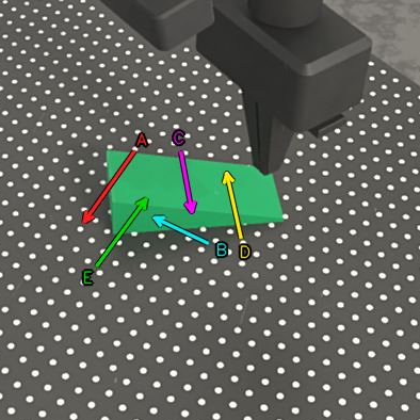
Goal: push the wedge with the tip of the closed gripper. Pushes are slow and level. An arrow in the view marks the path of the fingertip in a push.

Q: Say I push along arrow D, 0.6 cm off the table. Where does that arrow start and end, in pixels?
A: From (240, 237) to (226, 173)

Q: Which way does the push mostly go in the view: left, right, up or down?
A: up

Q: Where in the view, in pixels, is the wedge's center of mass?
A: (171, 192)

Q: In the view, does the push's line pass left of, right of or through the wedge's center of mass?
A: Right of it

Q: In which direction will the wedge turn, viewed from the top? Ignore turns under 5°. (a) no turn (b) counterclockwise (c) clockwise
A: b
